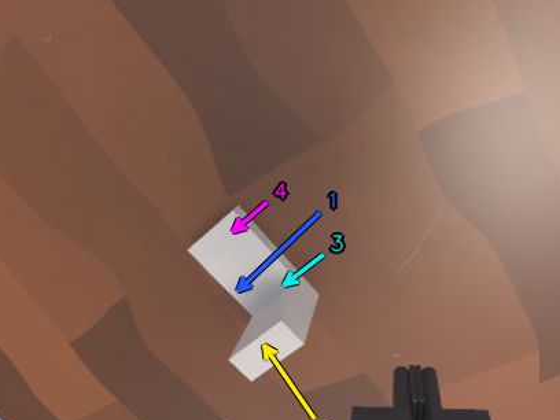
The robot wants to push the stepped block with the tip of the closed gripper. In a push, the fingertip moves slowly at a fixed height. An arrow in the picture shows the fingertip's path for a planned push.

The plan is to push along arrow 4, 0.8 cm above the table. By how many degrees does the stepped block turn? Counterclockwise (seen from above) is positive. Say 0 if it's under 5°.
24
